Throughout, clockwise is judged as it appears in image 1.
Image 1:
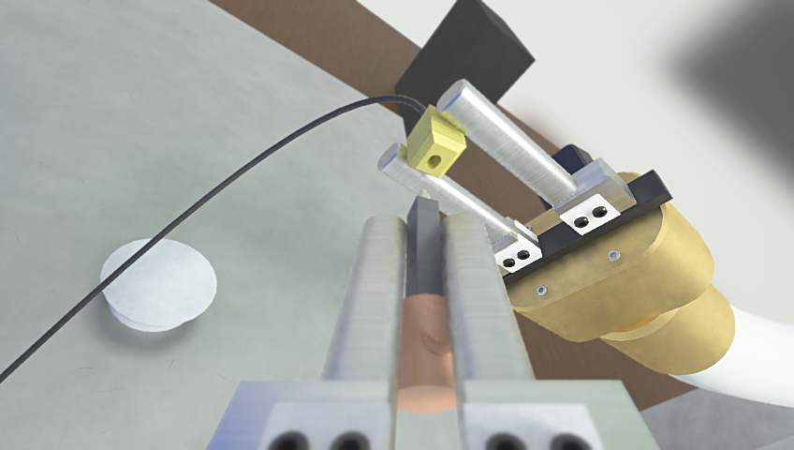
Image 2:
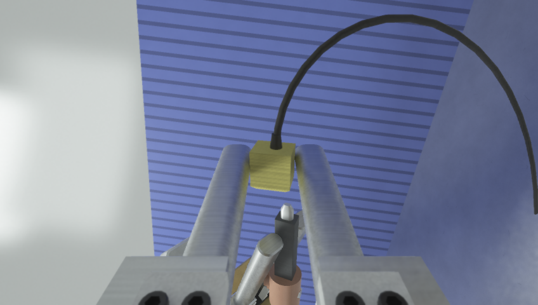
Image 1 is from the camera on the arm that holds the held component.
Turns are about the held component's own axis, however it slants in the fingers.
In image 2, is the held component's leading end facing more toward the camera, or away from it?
Toward

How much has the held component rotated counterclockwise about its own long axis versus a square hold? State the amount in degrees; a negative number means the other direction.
-21

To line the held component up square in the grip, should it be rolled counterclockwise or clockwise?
Counterclockwise
